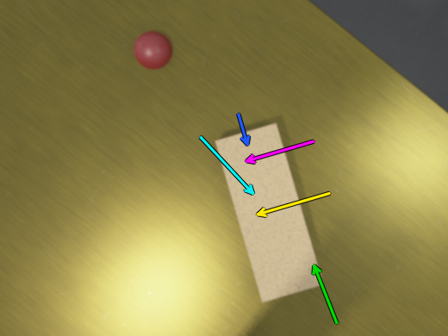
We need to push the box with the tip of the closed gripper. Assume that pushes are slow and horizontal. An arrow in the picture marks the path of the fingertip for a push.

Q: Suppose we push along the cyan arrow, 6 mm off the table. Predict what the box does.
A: It slides, and turns clockwise by about 20° (seen from above).
